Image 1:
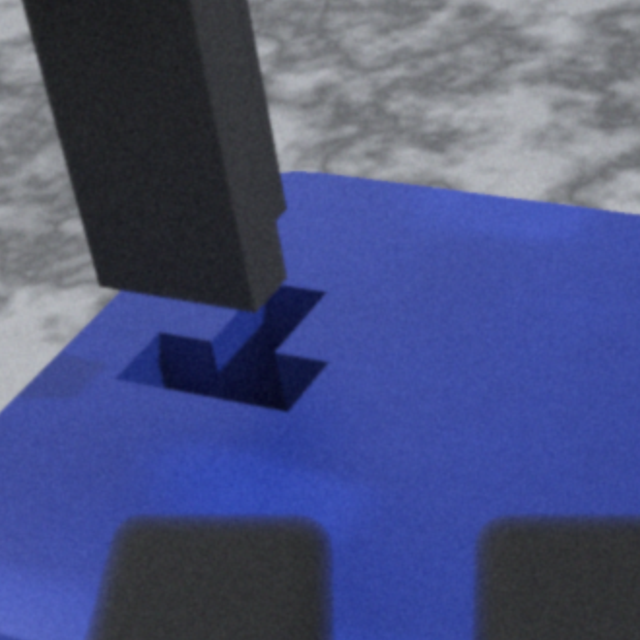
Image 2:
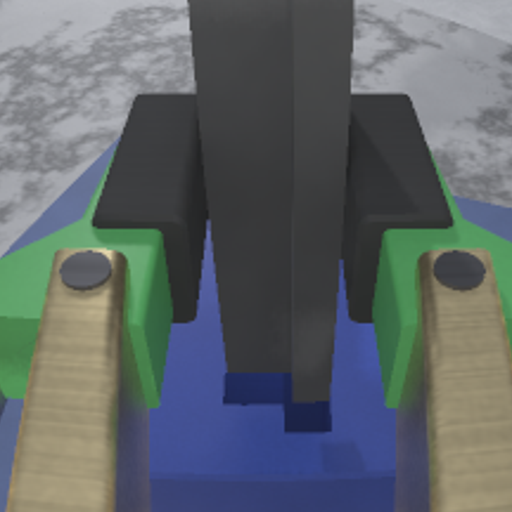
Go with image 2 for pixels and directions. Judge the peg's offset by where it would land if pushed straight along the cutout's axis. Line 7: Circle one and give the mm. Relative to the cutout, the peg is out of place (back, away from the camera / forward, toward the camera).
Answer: Forward, toward the camera, 1 mm
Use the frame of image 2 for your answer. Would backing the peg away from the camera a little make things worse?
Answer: No
